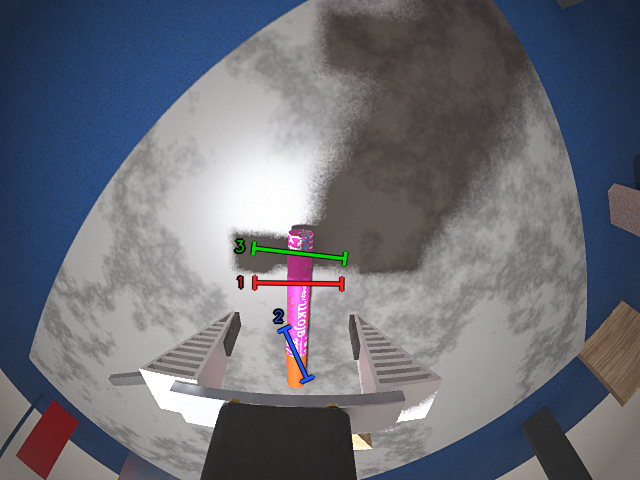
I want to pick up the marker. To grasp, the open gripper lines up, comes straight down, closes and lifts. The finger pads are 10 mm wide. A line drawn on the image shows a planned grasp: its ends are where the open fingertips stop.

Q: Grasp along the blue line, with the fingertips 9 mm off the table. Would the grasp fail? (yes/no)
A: yes
